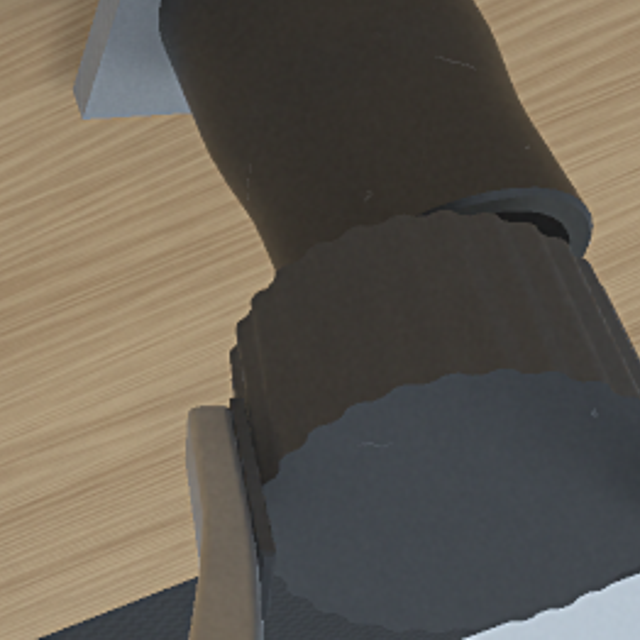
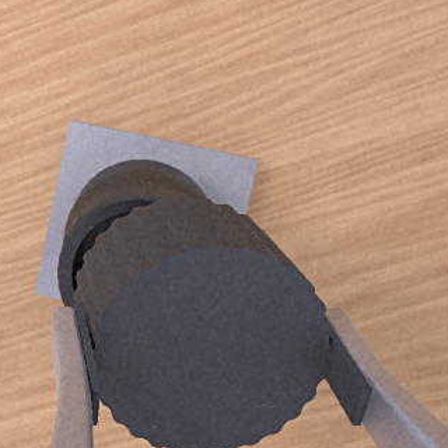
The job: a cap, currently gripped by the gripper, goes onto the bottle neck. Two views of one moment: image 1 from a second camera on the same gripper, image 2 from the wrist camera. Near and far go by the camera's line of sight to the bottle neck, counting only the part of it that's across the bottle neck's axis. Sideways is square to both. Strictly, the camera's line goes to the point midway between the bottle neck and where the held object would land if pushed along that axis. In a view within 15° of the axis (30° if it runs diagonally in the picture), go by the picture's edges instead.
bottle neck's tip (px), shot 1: (449,287)
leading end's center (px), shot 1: (417,350)
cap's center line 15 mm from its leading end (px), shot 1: (446,445)
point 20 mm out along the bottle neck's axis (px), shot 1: (520,422)
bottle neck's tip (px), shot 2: (140,279)
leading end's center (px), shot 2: (177,292)
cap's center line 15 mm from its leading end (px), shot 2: (196,328)
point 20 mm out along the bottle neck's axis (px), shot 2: (139,304)
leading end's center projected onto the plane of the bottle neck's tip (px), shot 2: (176,283)
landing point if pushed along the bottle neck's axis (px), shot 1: (391,299)
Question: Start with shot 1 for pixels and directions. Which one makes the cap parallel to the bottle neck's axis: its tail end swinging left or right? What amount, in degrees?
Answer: 6° right
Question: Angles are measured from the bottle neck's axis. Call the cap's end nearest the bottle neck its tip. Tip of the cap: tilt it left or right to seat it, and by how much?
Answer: Left by 6°
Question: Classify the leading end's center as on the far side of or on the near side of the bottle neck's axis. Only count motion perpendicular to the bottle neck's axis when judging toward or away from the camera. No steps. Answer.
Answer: near side
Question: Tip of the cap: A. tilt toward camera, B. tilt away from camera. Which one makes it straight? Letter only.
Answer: A
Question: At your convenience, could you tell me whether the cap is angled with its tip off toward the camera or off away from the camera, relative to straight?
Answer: Away
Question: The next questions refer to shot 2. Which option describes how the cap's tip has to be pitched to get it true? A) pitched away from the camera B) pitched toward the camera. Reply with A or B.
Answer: A
